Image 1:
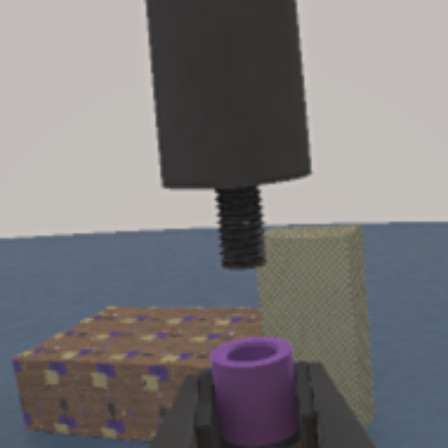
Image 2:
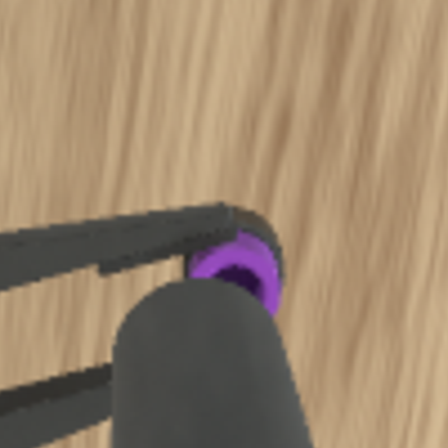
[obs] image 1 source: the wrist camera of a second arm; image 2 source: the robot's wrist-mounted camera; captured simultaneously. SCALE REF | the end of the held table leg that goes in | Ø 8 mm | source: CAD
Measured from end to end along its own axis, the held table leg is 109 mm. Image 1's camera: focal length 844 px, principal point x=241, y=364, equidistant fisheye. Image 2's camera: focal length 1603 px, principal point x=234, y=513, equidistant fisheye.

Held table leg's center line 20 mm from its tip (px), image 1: x=233, y=143
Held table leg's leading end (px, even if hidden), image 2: x=194, y=335
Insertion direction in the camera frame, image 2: [-0.02, -0.35, 0.94]
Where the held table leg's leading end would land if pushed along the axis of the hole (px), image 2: x=195, y=308
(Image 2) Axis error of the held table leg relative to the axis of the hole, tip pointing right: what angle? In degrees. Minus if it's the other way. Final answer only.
-3
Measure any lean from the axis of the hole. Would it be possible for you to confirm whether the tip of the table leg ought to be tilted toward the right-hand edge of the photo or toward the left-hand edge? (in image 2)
It ought to be tilted toward the right-hand edge.
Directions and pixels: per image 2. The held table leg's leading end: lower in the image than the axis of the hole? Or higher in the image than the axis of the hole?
Lower
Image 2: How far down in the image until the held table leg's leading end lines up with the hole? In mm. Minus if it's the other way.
-2
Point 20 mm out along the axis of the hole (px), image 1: x=238, y=242
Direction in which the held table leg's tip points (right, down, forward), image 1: [0.09, 0.94, 0.33]
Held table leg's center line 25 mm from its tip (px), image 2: x=201, y=383
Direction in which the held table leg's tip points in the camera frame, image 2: [-0.06, -0.36, 0.93]
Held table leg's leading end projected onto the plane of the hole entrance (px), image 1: x=255, y=364
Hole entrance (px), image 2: x=234, y=293
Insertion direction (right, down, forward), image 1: [0.11, 0.92, 0.36]
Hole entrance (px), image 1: x=251, y=351
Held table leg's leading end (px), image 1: x=244, y=264
